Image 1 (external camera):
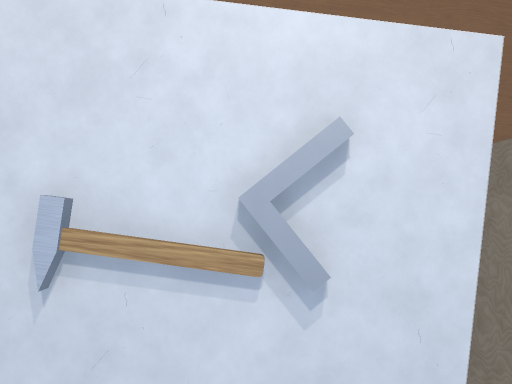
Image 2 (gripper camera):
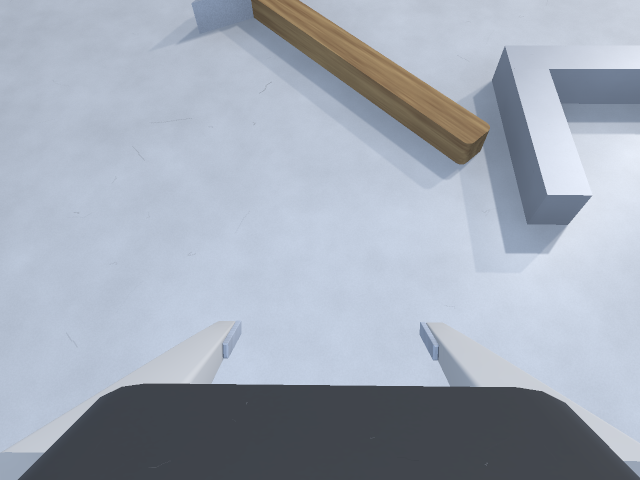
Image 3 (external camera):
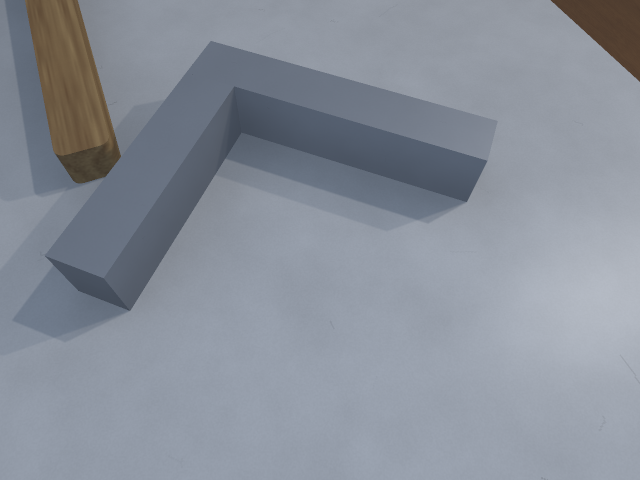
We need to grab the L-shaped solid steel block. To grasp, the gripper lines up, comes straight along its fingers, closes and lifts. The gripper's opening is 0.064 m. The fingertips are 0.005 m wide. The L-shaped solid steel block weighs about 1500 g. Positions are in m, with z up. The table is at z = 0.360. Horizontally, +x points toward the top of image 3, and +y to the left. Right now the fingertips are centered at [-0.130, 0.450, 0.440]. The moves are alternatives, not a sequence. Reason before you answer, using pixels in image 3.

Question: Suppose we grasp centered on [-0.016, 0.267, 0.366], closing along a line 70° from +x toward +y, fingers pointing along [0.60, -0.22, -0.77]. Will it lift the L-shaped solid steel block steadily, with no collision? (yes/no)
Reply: Open fingertips: [127, 144] and [247, 182]
Their height above the table: 0.006 m
Way in: a finger hits the hammer at [97, 144].
Answer: no

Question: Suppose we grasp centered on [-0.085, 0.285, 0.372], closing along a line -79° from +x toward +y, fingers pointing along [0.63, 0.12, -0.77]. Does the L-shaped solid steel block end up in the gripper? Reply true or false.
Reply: Open fingertips: [27, 301] and [195, 275]
Their height above the table: 0.012 m
Way in: clear.
The fingers overlap it by 0.011 m from their tips.
They meet a corner or a slope.
That's too steep for friction to hold.
Answer: false
